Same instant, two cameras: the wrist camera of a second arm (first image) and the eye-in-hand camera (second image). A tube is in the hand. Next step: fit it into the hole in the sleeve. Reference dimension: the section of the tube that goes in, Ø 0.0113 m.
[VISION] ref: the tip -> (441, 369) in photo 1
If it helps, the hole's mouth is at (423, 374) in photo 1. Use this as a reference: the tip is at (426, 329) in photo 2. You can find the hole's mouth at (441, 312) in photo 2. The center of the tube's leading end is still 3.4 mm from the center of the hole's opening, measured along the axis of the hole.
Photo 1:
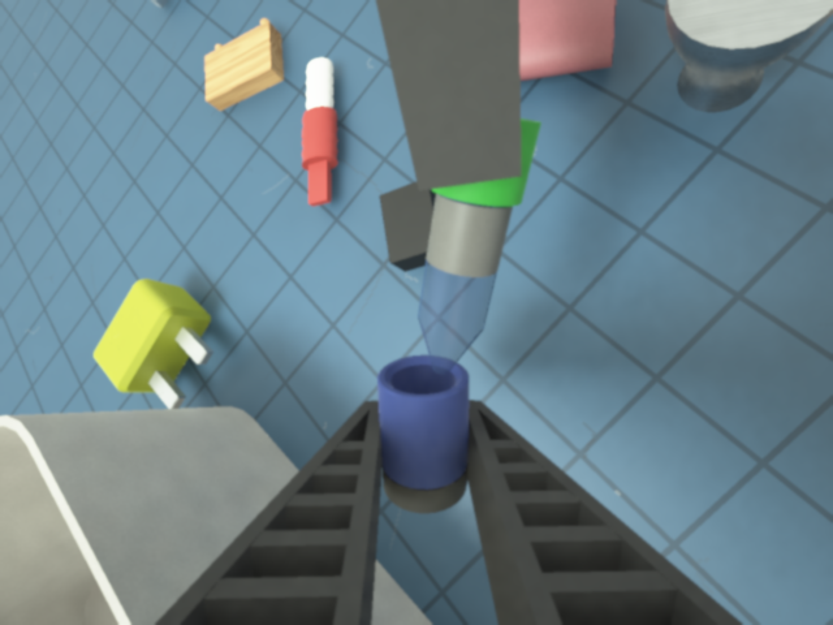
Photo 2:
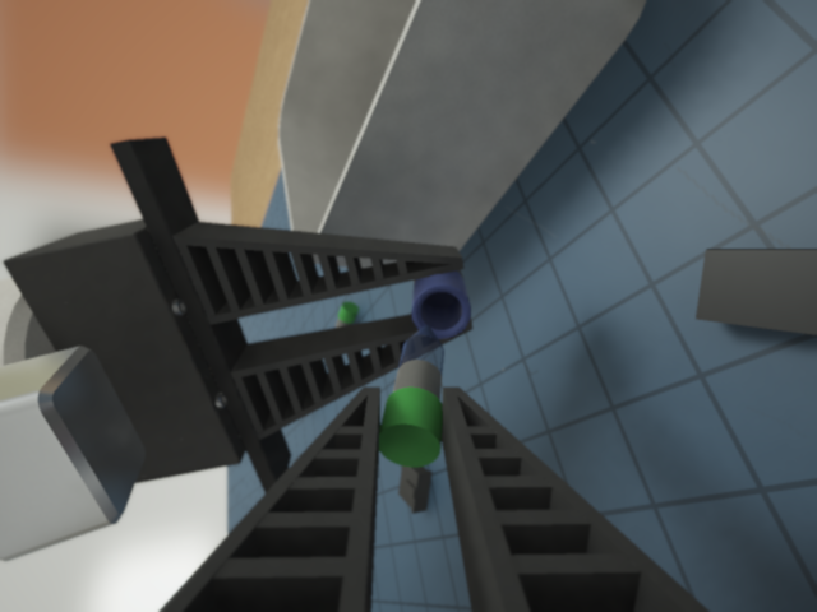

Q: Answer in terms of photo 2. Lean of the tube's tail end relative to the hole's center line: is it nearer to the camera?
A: no
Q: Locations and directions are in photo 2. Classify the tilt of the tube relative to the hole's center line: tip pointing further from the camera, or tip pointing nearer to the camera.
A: nearer
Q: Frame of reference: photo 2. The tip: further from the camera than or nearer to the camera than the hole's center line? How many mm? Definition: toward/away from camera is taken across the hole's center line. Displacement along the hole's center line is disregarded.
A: further, 3.6 mm
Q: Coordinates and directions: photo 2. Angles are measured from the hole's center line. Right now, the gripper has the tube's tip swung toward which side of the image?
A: Right
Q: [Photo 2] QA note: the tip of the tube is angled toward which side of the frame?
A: Right
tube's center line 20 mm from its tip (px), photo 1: (461, 265)
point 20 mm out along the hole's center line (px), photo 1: (421, 272)
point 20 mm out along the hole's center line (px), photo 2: (444, 344)
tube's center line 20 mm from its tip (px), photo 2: (419, 376)
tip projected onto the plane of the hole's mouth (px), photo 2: (426, 324)
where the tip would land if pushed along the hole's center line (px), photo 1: (441, 386)
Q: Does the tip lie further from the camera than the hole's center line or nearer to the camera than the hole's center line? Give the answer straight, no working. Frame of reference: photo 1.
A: nearer
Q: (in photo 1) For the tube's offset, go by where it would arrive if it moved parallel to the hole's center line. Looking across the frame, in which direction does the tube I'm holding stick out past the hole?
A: To the right.
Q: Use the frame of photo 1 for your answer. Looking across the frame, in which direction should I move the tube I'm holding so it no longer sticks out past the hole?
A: To the left.
